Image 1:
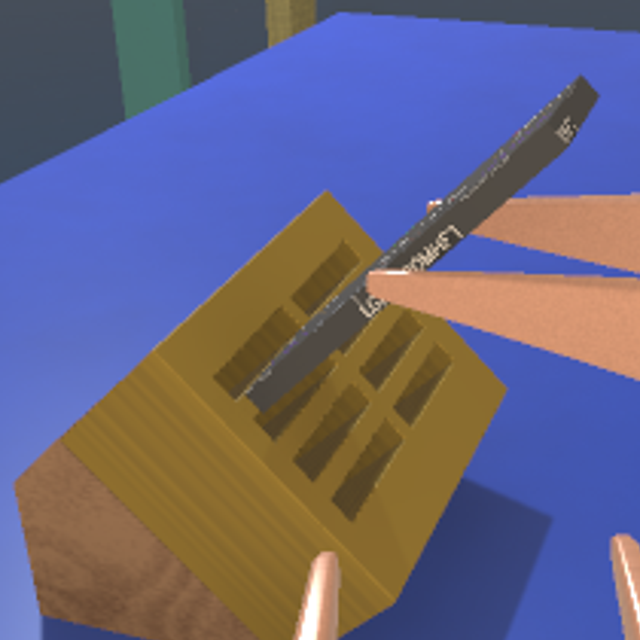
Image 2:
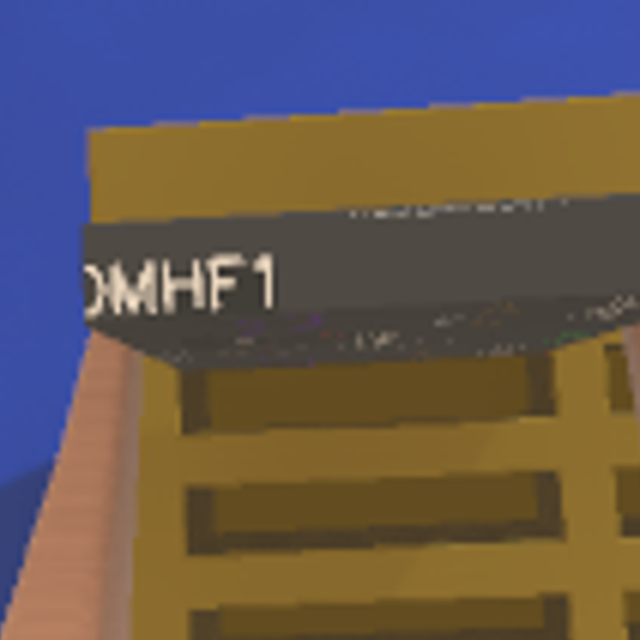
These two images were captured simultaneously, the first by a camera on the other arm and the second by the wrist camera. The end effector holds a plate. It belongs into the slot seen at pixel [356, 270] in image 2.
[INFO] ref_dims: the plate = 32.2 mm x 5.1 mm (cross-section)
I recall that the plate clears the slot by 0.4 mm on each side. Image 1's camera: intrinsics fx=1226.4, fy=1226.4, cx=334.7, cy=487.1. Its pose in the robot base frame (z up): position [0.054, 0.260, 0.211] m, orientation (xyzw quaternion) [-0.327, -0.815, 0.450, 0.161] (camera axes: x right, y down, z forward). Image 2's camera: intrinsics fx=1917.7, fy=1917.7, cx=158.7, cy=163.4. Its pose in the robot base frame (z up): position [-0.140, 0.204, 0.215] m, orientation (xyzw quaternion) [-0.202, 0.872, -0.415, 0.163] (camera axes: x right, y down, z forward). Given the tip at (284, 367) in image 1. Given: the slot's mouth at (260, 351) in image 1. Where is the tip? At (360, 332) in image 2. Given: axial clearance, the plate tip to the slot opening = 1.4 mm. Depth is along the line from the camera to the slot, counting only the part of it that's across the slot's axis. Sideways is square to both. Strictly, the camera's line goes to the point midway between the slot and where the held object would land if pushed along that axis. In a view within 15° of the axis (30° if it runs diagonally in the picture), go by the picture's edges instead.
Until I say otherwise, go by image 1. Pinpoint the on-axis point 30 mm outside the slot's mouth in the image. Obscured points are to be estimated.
(359, 262)
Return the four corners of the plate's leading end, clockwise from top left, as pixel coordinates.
(303, 326), (320, 344), (262, 413), (243, 393)
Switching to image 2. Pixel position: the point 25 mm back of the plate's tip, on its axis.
(369, 316)
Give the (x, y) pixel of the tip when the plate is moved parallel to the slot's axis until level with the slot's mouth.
(360, 332)
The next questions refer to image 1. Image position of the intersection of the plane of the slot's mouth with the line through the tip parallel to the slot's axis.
(279, 371)
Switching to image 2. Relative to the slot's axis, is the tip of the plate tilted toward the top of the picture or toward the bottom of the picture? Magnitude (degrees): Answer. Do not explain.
1° down
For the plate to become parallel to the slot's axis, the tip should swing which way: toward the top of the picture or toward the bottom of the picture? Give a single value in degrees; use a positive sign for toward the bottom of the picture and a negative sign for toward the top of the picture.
-1
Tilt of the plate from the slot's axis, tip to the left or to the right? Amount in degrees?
2° left
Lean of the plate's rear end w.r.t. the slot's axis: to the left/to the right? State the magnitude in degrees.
2° right
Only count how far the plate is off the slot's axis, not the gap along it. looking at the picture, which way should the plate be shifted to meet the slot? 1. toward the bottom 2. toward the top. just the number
2
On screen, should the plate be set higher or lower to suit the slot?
higher
